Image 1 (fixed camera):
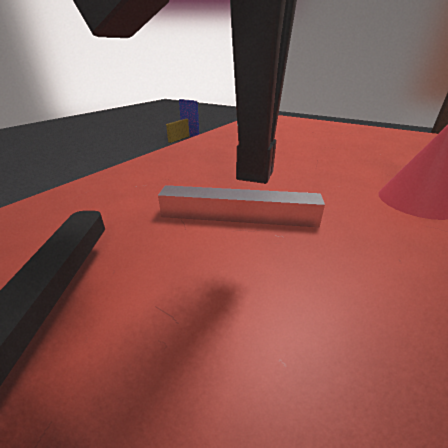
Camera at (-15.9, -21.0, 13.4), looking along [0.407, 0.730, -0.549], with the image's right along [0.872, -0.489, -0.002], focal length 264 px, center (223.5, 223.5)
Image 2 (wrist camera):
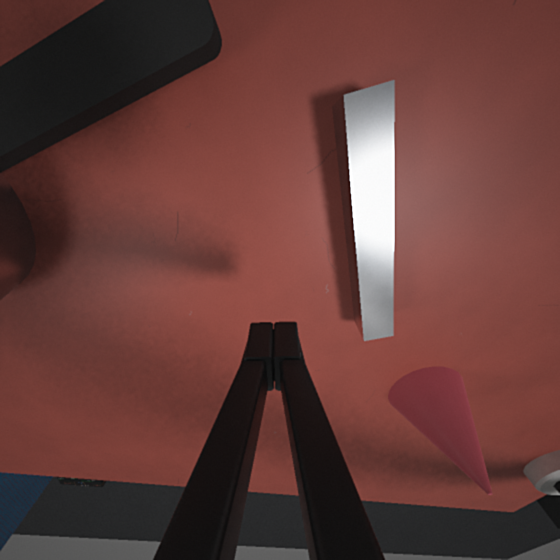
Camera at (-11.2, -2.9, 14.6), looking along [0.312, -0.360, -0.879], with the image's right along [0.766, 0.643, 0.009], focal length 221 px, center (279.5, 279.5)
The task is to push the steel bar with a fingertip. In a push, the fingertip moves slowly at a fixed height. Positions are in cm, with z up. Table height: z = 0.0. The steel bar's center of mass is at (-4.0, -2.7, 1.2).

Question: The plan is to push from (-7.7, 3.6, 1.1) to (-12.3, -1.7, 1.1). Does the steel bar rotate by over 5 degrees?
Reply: Yes
